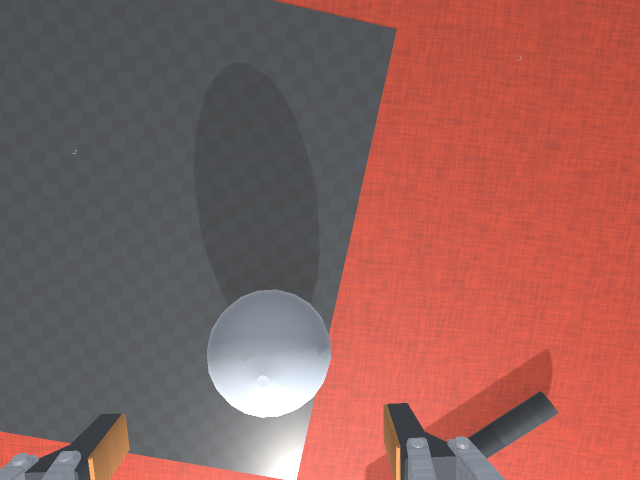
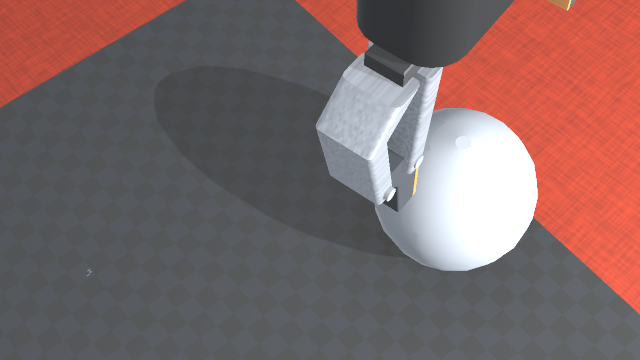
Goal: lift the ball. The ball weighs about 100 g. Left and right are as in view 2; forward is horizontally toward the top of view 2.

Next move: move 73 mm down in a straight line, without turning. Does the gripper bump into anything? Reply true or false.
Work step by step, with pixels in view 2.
Path of the gripper's tip: (477, 86) to (456, 192)
Height above the table: 104 mm to 31 mm
Nothing is in the way.
Answer: false
